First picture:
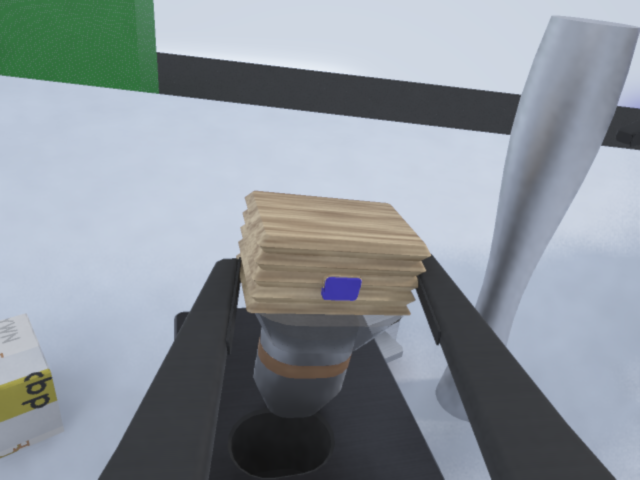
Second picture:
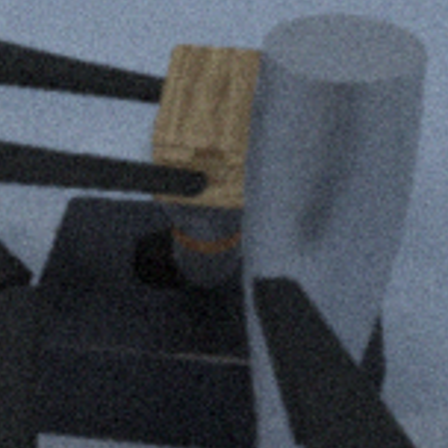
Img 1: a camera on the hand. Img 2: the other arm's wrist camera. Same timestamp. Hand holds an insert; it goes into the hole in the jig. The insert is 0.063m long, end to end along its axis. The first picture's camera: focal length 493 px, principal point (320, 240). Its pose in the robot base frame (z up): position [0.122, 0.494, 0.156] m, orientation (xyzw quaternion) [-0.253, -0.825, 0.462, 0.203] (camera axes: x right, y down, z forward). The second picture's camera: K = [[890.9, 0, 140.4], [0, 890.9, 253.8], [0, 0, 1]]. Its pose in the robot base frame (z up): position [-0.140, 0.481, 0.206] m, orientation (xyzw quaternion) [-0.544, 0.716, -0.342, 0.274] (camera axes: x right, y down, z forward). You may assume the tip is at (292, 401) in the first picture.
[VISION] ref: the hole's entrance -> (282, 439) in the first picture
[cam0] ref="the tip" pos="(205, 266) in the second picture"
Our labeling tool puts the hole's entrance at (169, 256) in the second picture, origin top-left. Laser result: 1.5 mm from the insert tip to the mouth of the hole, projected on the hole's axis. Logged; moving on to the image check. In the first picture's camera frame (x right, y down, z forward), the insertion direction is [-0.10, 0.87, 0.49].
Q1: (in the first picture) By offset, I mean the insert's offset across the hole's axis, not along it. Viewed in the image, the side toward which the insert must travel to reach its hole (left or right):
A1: Left
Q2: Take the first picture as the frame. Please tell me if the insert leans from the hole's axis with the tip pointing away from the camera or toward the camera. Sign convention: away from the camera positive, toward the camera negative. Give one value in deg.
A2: -3
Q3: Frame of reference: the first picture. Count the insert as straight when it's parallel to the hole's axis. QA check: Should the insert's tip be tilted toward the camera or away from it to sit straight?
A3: The tip should be tilted 3° away from the camera.
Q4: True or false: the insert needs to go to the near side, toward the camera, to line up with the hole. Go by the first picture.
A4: True
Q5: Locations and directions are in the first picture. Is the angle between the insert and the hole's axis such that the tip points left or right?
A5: Left
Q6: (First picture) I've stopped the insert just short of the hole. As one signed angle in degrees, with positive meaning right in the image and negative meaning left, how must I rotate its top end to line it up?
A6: -6°
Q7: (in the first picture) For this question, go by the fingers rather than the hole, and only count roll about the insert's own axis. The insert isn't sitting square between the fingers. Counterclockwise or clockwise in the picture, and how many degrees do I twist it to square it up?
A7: Clockwise, 11°
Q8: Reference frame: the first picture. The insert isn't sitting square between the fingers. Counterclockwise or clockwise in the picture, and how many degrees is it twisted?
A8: Counterclockwise, 11°
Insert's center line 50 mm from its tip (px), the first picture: (326, 260)
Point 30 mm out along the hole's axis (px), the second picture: (169, 173)
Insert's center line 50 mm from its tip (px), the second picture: (214, 130)
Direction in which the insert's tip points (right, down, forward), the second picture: [0.01, 0.71, 0.70]
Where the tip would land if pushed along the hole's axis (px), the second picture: (205, 270)
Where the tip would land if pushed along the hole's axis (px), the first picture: (292, 405)
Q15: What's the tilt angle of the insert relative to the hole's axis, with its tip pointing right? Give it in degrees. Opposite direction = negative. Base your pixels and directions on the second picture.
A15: -1
